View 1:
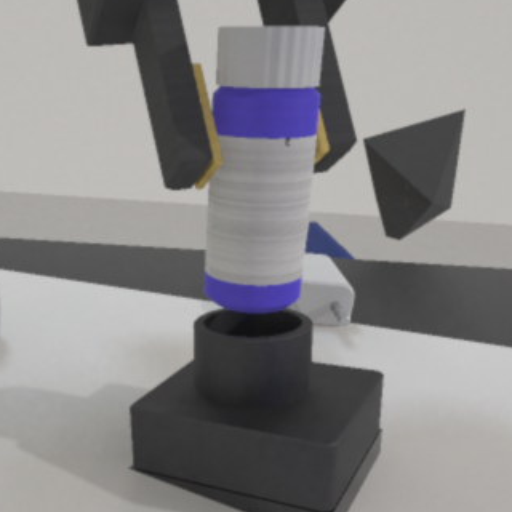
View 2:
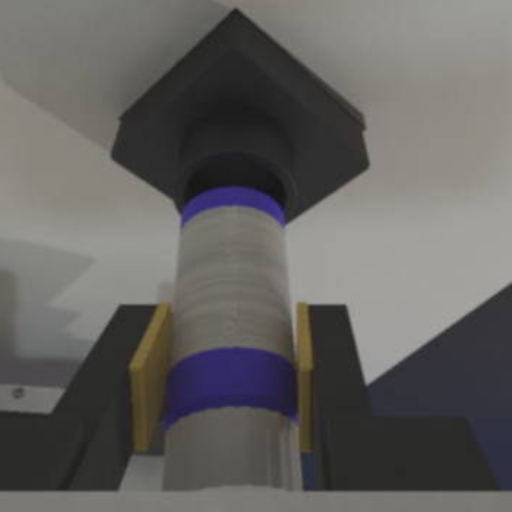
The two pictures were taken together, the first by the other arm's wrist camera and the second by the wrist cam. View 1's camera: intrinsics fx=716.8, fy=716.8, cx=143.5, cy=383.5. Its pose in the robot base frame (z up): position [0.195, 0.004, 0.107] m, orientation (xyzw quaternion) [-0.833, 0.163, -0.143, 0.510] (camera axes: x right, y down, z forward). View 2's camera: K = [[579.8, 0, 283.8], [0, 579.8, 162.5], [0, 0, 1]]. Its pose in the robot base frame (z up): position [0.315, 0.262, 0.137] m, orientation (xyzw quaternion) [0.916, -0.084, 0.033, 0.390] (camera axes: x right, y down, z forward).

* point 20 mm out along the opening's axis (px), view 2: [231, 259]
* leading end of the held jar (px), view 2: [232, 216]
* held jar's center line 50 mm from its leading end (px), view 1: [266, 94]
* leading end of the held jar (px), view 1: [251, 299]
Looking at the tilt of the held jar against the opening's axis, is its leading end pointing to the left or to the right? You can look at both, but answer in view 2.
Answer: left
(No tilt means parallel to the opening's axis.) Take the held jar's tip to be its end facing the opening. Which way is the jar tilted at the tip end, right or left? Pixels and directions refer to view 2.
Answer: Left
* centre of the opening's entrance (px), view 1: [252, 321]
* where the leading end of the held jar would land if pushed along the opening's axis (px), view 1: [251, 321]
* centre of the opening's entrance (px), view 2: [235, 198]
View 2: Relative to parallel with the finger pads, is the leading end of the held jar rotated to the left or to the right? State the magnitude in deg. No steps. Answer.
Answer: left, 4°
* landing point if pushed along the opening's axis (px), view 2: [233, 198]
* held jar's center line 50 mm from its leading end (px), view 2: [232, 423]
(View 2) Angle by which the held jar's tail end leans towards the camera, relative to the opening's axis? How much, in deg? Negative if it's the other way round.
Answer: -4
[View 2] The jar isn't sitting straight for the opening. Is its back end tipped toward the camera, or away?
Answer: Away
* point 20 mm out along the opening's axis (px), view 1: [252, 246]
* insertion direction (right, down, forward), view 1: [0.05, 0.93, 0.38]
